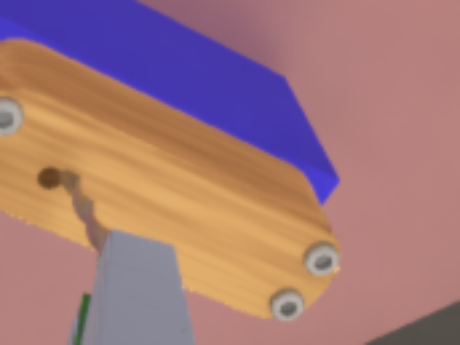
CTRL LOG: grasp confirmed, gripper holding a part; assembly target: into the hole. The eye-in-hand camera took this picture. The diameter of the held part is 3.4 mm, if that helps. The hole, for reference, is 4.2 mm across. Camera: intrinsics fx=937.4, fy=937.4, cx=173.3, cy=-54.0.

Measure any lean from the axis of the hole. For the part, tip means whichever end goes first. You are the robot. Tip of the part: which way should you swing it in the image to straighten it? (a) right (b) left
a
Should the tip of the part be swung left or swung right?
It should be swung right.
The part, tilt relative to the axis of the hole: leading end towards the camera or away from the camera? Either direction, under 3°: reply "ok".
away
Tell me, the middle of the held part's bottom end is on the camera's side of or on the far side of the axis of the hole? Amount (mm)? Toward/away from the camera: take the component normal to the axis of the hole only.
camera's side, 0.6 mm
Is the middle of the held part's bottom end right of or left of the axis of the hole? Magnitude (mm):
right, 3.1 mm
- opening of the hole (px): [50, 178]
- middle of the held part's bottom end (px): [69, 174]
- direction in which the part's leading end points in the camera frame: [-0.33, -0.23, 0.92]
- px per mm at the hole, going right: 6.2
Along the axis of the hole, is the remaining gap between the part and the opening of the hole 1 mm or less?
yes
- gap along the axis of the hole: 0.4 mm
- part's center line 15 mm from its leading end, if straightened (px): [73, 233]
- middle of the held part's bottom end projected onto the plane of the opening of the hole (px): [69, 173]
